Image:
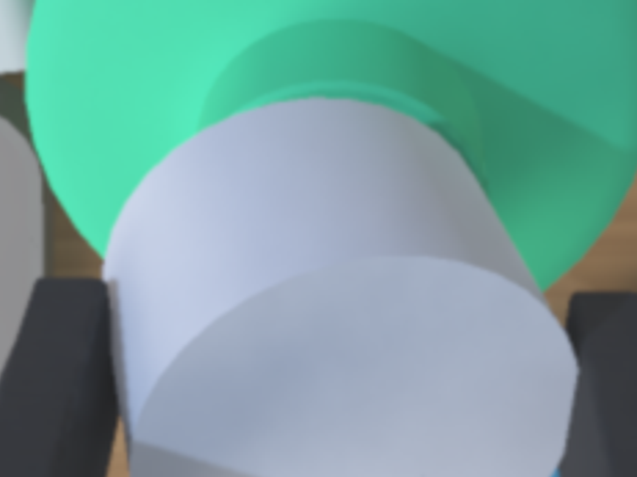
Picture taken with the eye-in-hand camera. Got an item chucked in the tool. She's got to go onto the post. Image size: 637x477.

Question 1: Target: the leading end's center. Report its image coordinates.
(300, 270)

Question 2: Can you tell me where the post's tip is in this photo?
(336, 220)

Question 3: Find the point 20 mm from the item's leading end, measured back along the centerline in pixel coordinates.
(348, 408)

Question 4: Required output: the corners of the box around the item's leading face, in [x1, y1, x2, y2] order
[103, 97, 486, 416]

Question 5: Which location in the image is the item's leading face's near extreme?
(306, 97)

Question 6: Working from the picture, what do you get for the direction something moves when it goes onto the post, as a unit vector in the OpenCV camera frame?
[0.01, -0.61, 0.80]

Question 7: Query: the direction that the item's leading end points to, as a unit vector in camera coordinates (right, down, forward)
[-0.23, -0.59, 0.77]

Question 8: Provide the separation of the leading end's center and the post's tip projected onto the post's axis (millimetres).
10.5 mm

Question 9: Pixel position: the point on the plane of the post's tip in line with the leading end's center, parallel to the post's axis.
(304, 209)

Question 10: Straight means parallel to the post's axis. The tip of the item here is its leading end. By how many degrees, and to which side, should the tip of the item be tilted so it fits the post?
14° to the right

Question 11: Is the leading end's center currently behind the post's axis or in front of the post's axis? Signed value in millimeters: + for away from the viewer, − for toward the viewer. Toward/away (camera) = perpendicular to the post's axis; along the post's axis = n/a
-1.1

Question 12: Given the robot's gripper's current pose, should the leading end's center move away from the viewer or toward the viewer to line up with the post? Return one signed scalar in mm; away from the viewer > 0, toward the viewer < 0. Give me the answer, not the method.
1.1

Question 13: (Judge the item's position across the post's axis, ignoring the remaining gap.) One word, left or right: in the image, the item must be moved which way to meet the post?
right

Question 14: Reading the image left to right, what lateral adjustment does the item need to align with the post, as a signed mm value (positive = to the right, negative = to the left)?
+3.3 mm
